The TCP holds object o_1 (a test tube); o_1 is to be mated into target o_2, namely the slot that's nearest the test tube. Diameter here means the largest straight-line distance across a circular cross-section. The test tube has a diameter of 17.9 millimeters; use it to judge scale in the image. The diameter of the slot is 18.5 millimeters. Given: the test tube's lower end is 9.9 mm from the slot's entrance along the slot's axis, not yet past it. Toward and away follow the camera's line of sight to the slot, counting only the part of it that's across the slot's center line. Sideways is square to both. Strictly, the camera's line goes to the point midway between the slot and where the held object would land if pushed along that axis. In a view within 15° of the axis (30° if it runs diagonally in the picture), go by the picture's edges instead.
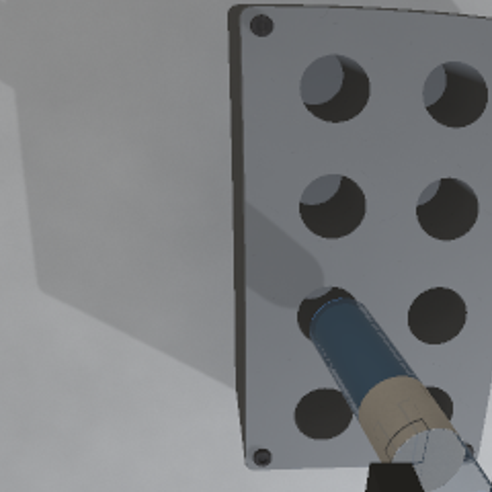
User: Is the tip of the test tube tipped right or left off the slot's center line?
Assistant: Left
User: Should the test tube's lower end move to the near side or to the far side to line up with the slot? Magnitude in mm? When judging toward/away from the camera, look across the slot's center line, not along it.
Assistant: Far side, 1 mm
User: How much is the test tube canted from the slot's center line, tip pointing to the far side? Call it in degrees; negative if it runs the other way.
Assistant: -8
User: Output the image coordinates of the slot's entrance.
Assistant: (328, 316)
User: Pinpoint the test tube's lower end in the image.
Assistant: (339, 325)
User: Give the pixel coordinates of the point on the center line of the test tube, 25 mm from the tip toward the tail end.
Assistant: (370, 372)
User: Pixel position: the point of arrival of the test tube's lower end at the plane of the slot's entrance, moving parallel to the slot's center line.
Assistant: (333, 311)
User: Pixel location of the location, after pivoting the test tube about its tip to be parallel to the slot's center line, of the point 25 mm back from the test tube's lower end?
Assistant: (356, 365)
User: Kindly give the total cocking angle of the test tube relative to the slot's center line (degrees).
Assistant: 10°
